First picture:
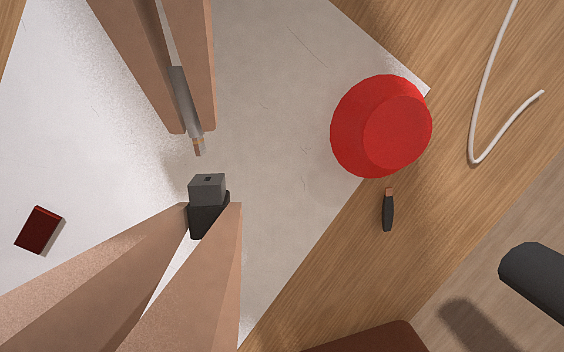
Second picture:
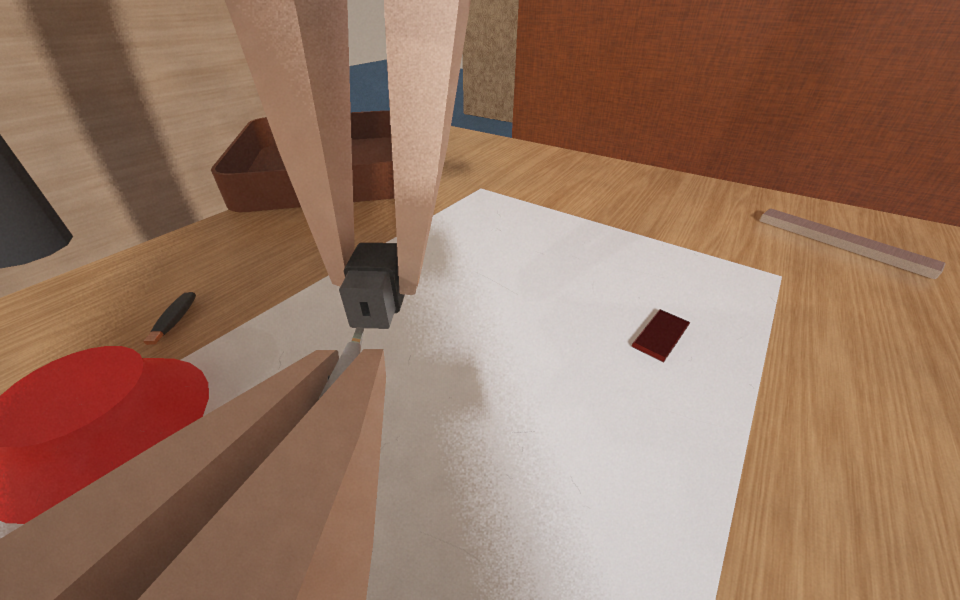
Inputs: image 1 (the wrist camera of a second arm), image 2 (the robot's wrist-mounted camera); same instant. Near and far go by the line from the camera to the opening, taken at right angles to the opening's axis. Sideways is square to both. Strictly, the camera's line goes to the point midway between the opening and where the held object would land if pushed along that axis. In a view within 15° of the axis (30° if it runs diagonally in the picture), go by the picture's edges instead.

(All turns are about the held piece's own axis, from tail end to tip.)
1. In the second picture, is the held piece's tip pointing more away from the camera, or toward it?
away

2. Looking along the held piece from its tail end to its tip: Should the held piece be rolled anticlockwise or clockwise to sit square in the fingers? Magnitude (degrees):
anticlockwise, 16°
